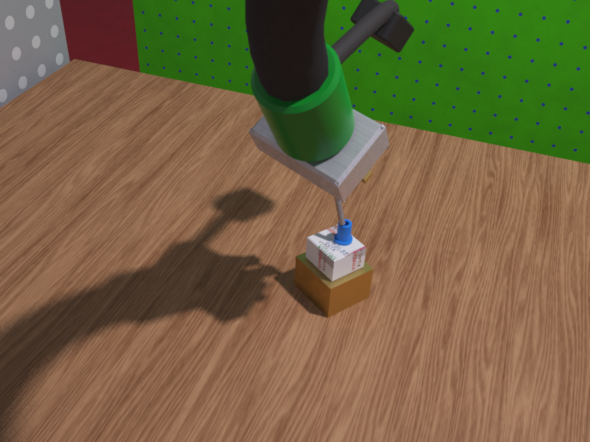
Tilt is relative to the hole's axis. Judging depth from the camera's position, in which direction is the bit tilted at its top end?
Away from the camera's position

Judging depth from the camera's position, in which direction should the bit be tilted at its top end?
Toward the camera's position

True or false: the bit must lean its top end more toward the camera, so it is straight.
True

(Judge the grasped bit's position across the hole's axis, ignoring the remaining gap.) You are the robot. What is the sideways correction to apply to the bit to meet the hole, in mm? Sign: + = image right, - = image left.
+2 mm

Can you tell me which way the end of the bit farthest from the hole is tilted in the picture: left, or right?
Left

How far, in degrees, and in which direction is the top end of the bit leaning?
15° to the left

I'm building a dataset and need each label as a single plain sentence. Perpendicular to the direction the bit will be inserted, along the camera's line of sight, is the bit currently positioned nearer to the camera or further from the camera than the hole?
It is positioned nearer to the camera.

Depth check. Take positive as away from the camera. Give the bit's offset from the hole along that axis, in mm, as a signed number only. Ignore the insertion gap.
-4
